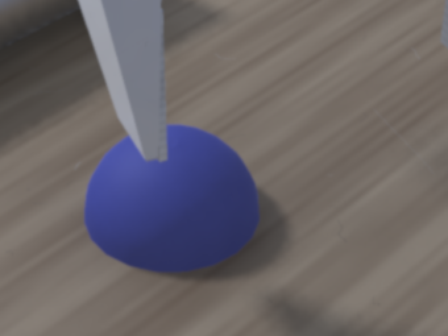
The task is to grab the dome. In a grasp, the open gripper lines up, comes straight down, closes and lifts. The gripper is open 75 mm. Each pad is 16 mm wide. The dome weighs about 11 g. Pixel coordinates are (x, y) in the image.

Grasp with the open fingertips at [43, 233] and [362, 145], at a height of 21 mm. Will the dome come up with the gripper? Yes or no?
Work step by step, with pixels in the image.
Way in: clear.
Between the pads: nothing. They close 4 mm short of it.
Answer: No
